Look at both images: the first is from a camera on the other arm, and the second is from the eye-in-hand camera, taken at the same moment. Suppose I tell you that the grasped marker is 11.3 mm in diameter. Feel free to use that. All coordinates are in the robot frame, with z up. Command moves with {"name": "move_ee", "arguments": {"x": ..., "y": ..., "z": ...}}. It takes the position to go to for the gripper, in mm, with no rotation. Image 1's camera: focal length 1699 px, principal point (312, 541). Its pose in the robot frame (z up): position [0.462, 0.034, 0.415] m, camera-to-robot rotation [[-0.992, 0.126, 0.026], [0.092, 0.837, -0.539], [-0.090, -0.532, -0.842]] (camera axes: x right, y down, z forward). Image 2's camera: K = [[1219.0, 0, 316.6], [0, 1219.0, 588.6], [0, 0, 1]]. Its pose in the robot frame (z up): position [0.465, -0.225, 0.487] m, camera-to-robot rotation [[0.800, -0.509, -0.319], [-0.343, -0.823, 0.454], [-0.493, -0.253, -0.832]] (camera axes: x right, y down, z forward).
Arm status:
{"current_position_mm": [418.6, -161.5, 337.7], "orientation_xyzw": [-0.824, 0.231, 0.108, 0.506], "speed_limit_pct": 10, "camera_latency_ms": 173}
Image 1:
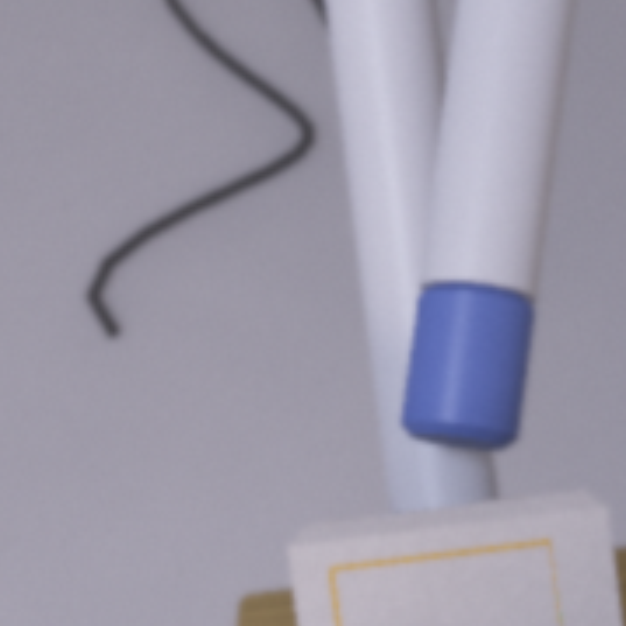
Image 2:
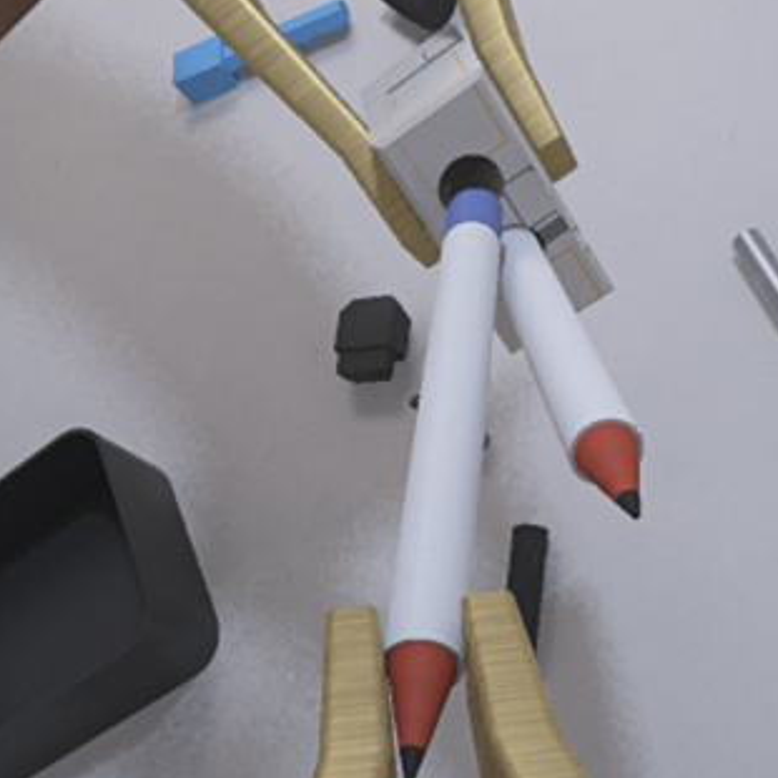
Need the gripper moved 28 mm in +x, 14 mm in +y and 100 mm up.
{"name": "move_ee", "arguments": {"x": 446.6, "y": -147.5, "z": 437.7}}
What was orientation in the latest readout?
[-0.824, 0.231, 0.108, 0.506]
